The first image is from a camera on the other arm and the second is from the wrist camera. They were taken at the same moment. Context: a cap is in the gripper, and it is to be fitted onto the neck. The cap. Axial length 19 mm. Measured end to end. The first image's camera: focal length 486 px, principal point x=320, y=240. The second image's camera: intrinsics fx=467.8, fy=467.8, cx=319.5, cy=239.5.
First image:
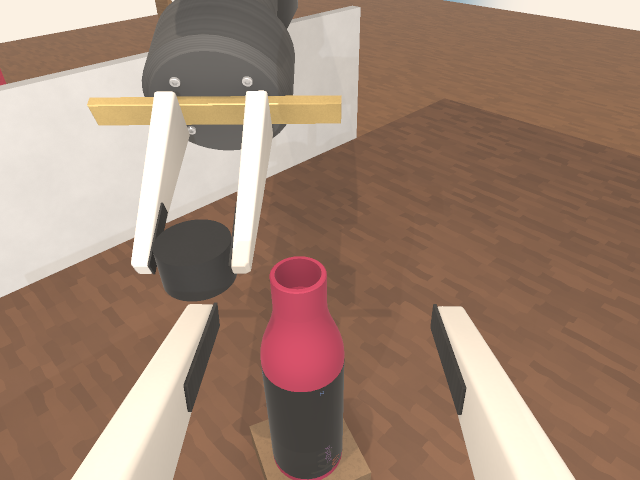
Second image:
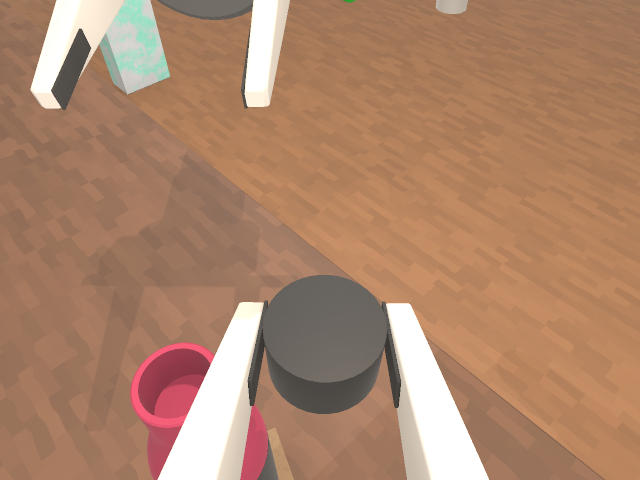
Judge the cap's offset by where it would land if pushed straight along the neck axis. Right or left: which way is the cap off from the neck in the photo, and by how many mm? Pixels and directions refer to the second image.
Right, 40.5 mm
